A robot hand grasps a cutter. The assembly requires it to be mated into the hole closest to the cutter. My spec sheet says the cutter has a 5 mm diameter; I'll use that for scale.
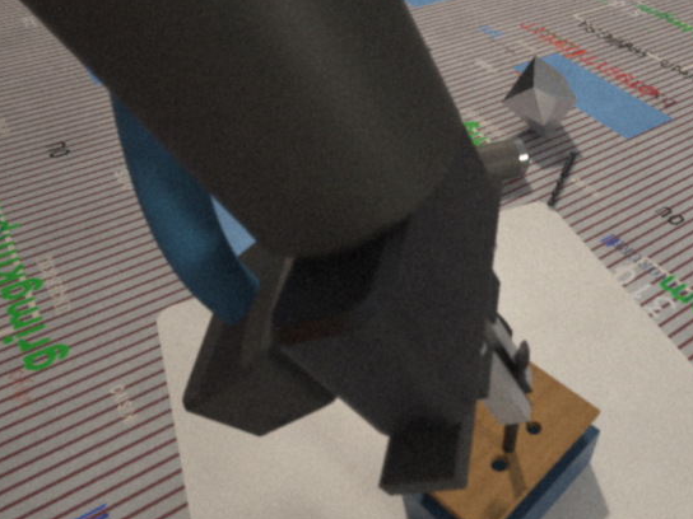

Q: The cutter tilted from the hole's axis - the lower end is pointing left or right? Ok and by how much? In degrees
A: 1.2 degrees left
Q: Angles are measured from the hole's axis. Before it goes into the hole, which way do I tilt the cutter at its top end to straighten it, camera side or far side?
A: Far side
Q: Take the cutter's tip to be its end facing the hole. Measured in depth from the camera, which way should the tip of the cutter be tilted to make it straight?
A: Toward the camera
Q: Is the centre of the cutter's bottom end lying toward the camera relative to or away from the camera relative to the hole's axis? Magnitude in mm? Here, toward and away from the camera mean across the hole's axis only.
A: 6.3 mm away
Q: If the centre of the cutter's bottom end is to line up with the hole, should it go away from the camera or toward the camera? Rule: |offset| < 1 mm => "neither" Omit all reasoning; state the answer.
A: toward
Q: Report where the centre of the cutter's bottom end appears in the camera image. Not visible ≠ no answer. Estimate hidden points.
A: (508, 448)
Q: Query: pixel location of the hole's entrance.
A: (499, 462)
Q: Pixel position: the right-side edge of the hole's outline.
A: (508, 463)
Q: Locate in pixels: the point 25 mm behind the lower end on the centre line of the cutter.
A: (513, 415)
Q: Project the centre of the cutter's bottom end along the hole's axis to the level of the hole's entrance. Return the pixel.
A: (508, 448)
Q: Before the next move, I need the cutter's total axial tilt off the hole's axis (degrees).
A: 3.2
